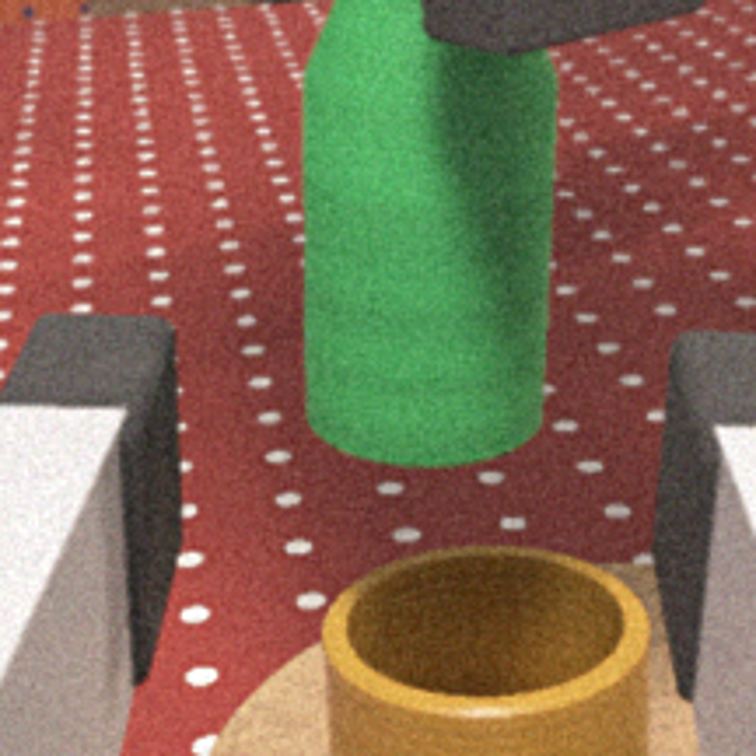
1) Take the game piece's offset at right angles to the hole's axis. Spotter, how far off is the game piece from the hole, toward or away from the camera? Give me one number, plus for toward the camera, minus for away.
-1.5 mm

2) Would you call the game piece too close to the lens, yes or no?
No

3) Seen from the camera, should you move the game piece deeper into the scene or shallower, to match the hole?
Shallower

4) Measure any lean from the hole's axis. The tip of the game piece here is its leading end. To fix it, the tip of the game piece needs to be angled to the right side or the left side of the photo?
It needs to be angled to the right side.

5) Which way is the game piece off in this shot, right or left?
It's off to the left.

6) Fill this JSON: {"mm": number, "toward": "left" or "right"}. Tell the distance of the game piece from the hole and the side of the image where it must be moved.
{"mm": 4.4, "toward": "right"}

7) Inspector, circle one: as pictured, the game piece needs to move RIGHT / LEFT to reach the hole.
Right
